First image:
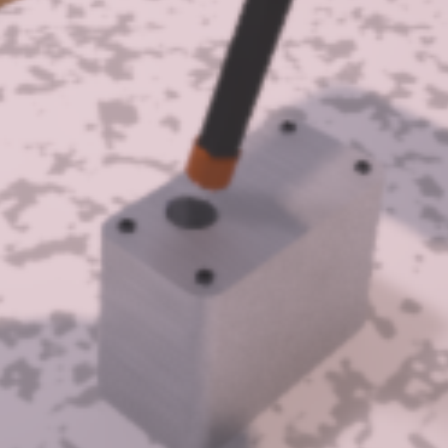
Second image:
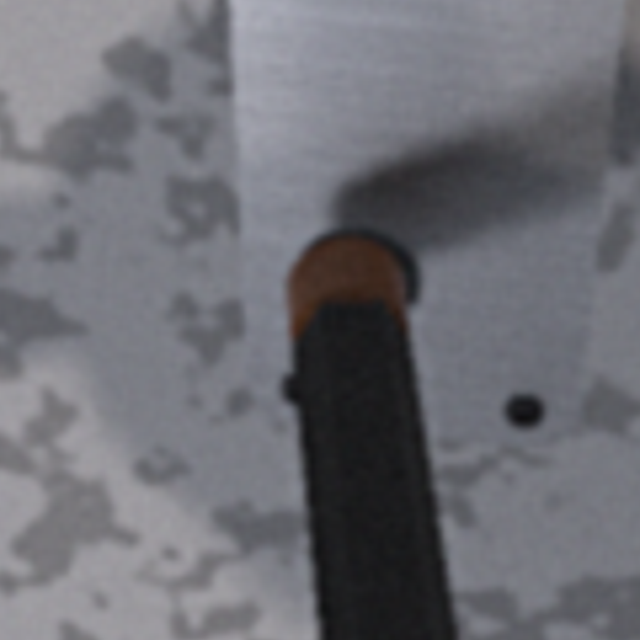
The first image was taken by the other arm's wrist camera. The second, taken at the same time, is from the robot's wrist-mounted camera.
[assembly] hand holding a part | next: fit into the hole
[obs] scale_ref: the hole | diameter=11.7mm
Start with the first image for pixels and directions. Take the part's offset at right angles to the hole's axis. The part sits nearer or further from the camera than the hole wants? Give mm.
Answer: Further, 4.4 mm.
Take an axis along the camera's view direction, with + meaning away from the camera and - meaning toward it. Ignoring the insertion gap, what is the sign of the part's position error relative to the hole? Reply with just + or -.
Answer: +
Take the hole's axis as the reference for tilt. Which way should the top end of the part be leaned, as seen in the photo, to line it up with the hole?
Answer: Left
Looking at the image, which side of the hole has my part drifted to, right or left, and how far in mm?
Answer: Right, 2.9 mm
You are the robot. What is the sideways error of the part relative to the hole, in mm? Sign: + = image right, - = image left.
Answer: +2.9 mm
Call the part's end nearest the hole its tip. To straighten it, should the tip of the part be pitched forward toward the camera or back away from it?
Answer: The tip should be pitched forward toward the camera.
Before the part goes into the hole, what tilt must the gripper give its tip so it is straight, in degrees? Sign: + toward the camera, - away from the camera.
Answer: +5.2°
